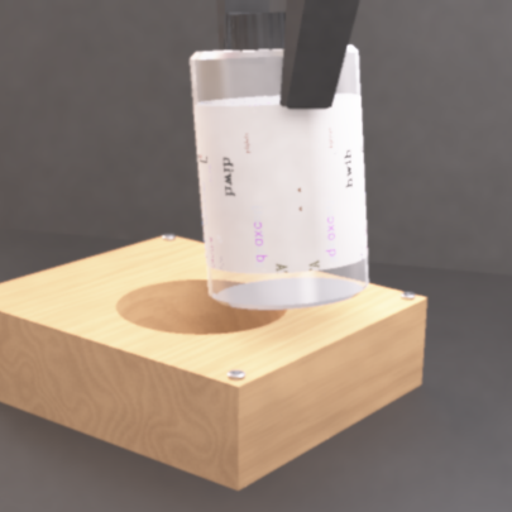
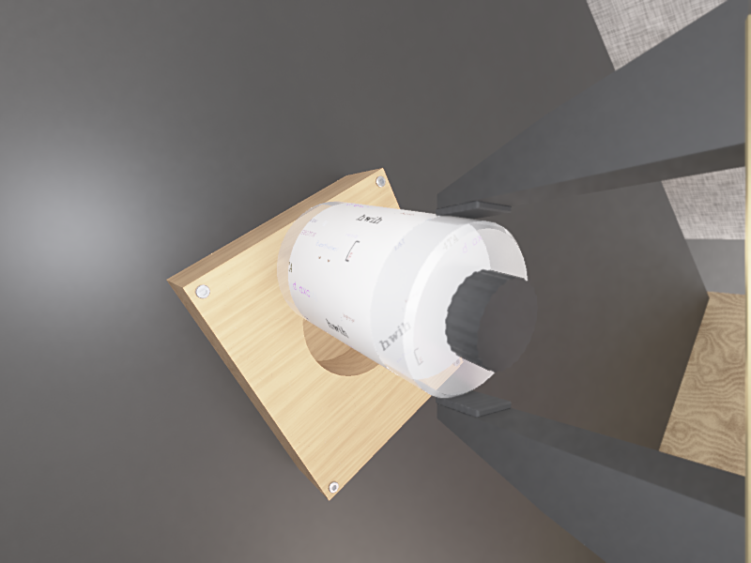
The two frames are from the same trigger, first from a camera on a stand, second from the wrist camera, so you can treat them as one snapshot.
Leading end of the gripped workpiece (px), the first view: (289, 292)
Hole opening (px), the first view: (202, 305)
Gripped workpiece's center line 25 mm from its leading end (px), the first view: (285, 224)
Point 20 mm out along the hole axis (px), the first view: (202, 254)
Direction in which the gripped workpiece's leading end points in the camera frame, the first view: [0.04, 0.97, 0.25]
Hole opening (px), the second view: (357, 316)
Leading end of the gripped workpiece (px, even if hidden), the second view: (332, 263)
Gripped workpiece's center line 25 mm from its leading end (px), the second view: (363, 274)
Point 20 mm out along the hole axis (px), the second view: (380, 322)
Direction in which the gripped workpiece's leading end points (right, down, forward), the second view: [-0.61, -0.22, 0.77]
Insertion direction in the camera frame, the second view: [-0.59, -0.09, 0.81]
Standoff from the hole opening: 12.0 mm
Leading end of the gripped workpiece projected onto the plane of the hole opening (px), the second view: (320, 261)
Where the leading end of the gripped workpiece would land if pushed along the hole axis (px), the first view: (288, 323)
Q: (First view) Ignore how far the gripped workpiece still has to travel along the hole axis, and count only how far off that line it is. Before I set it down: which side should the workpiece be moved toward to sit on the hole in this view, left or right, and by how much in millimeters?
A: Left, 32.0 millimeters
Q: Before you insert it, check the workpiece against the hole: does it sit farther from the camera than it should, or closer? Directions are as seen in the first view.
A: Closer
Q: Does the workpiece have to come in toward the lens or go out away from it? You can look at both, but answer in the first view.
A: out
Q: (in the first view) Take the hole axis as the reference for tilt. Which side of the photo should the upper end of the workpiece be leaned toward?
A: The right.
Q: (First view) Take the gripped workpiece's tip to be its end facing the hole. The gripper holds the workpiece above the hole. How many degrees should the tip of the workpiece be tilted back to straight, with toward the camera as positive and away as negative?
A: -6°
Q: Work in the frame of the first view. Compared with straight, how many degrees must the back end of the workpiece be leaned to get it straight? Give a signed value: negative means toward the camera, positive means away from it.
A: -6°
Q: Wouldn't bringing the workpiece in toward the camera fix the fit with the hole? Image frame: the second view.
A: No
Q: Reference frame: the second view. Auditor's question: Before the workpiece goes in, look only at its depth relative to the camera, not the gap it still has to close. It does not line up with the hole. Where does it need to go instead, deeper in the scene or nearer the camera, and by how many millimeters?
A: Deeper in the scene, 29.3 mm
